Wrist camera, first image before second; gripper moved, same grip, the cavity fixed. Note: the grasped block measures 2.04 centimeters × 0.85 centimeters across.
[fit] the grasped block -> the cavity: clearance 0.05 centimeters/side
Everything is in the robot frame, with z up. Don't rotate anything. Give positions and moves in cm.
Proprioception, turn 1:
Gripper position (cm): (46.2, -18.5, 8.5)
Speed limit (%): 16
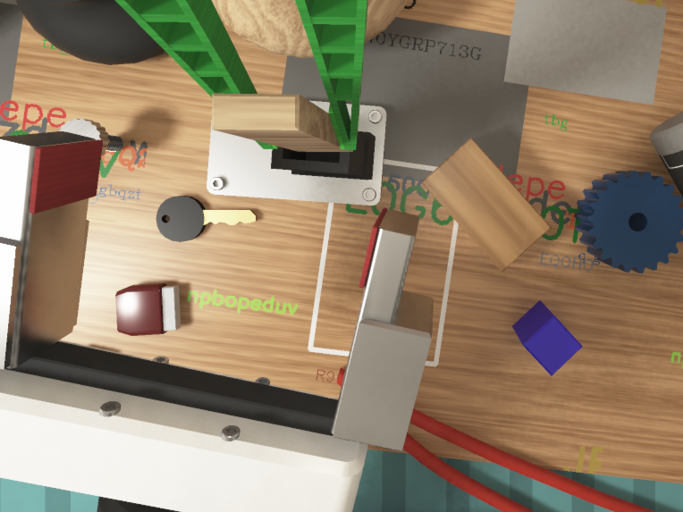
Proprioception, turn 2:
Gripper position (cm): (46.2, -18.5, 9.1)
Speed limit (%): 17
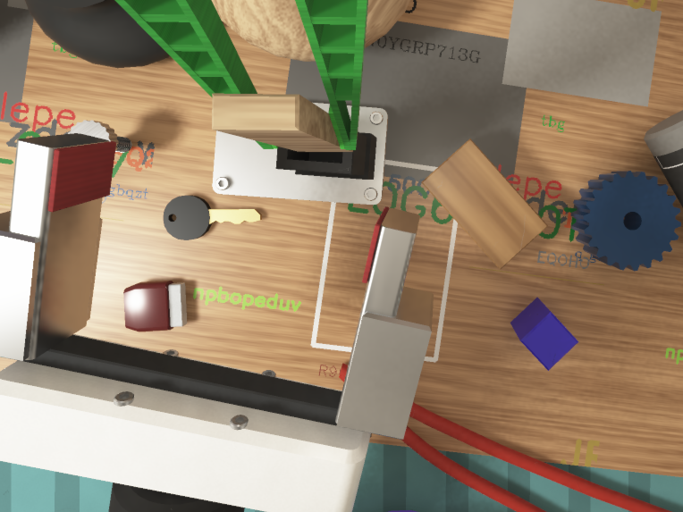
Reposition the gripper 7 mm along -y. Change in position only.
(0.0, -0.7, 0.0)
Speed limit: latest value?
17%
